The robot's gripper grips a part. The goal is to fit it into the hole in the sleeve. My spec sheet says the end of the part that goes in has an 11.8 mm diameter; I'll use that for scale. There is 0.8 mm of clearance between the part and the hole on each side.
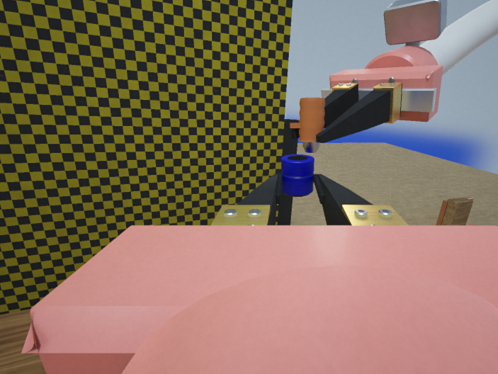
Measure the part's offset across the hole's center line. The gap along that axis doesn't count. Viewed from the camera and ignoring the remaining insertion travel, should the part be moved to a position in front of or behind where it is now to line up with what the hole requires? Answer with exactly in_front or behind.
in_front

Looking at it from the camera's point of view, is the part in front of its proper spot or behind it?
behind

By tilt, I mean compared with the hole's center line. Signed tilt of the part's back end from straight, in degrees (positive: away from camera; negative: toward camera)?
+7°

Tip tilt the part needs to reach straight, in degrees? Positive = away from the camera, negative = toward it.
+7°

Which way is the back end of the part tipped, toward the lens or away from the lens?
Away from the lens

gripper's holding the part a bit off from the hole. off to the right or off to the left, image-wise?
to the right

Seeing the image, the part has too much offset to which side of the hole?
The right
